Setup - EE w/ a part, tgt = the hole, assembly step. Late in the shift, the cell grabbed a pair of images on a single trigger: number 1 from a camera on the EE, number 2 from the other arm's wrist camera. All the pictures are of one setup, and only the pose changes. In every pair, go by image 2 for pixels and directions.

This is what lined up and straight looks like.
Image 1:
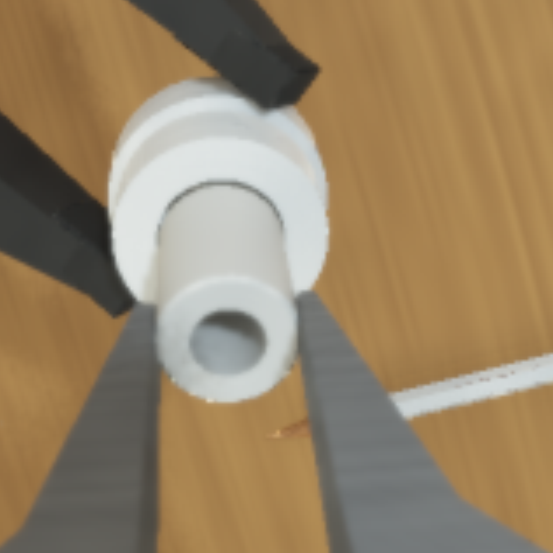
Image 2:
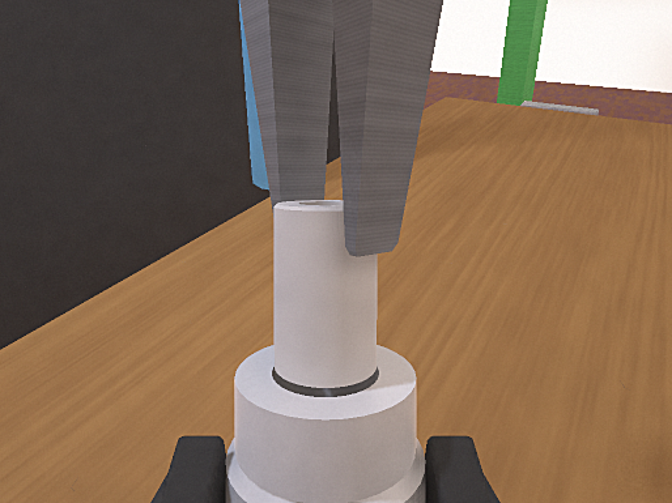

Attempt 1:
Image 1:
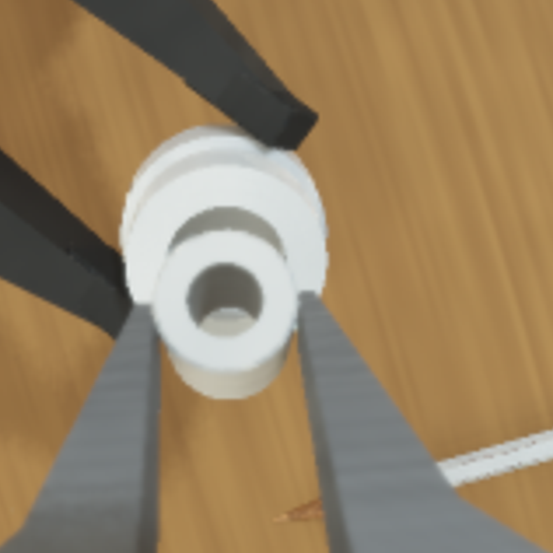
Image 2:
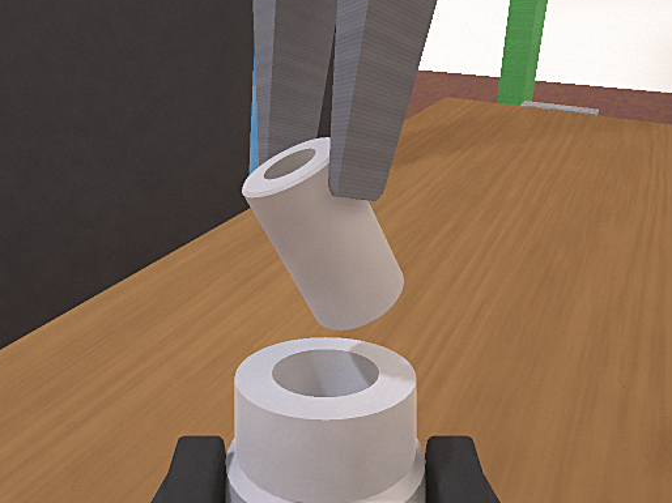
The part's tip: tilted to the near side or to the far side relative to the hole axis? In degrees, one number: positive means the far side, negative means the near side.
23

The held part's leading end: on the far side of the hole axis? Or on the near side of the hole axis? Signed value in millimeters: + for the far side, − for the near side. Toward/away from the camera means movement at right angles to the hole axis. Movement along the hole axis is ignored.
4.3

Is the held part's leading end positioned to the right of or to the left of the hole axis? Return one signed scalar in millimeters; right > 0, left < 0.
5.6

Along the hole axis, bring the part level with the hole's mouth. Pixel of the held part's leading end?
[357, 360]

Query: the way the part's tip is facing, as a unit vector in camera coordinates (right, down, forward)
[0.42, 0.84, 0.35]

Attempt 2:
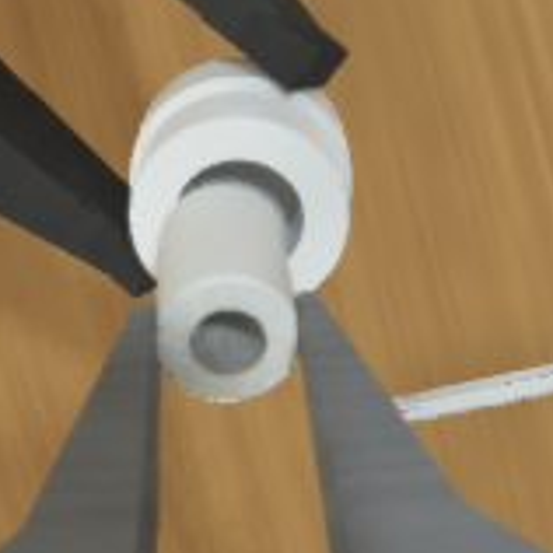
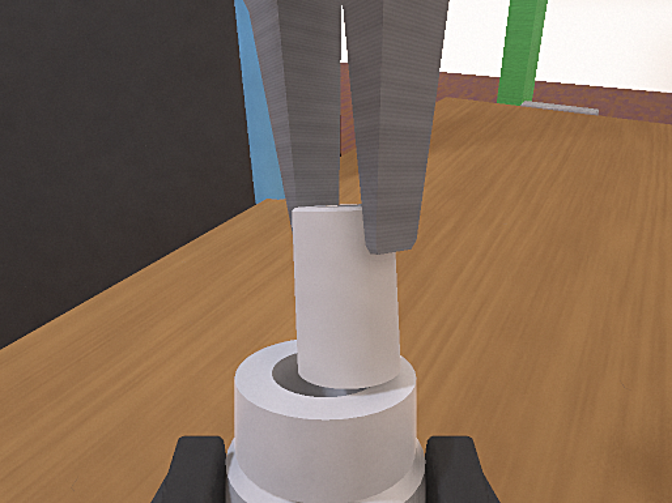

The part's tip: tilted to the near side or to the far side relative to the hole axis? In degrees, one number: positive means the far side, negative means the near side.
-3

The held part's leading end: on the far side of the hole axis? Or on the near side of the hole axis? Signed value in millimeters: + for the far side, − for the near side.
-0.1

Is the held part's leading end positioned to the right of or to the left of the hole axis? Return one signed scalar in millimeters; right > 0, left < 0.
4.0

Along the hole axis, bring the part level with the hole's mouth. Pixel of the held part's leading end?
[349, 371]

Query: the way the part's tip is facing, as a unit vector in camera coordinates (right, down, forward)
[0.04, 1.00, -0.04]

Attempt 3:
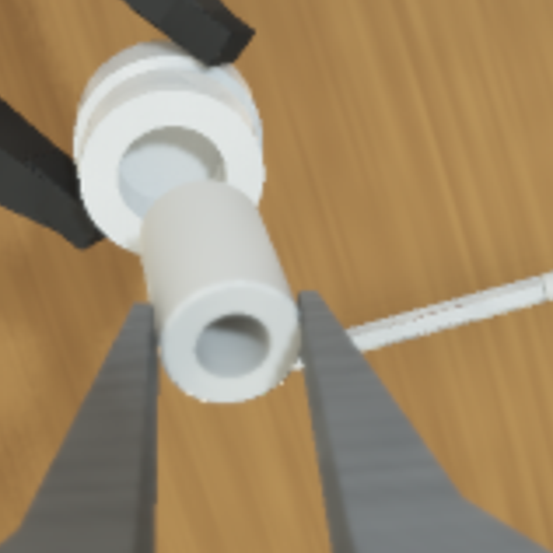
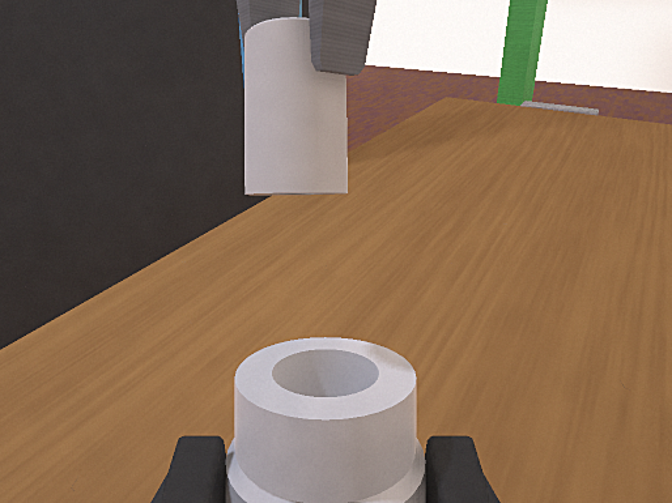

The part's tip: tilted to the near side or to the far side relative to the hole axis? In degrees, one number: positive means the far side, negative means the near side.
-5

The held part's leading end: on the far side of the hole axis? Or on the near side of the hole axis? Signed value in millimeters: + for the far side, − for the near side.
0.4

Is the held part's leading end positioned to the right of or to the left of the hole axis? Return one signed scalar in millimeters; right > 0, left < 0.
-4.8

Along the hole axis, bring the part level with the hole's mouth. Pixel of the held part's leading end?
[297, 369]

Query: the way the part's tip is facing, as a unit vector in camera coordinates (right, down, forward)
[0.01, 1.00, -0.06]
